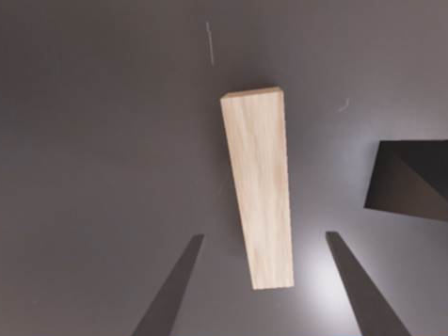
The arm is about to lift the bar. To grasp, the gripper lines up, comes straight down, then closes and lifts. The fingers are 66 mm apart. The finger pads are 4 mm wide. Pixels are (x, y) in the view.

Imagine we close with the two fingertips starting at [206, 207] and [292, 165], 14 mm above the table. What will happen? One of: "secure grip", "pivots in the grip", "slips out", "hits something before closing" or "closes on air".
secure grip
